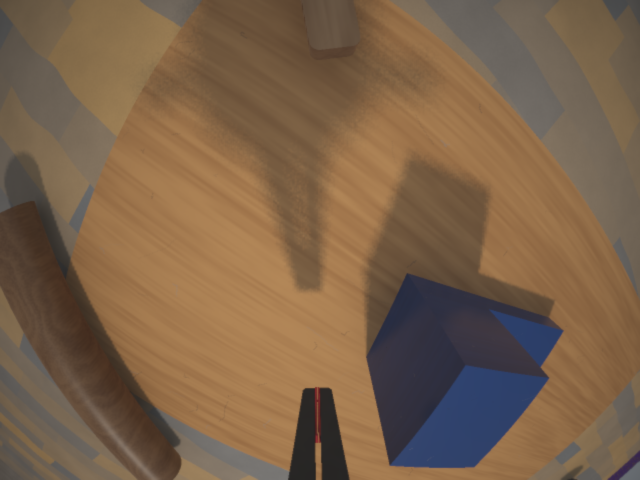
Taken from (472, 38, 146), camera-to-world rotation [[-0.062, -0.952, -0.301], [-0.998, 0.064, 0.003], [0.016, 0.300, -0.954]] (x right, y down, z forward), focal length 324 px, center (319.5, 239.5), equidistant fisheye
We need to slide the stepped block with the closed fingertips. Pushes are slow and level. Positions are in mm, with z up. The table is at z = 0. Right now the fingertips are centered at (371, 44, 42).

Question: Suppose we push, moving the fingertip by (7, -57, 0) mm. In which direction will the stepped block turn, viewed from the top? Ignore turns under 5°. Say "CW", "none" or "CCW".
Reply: CW

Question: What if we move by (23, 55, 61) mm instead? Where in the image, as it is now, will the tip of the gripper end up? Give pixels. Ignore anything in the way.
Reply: (122, 467)

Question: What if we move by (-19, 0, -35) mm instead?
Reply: (319, 372)

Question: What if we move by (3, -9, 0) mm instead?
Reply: (337, 385)

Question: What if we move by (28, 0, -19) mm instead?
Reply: (313, 314)

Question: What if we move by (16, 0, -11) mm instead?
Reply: (314, 347)
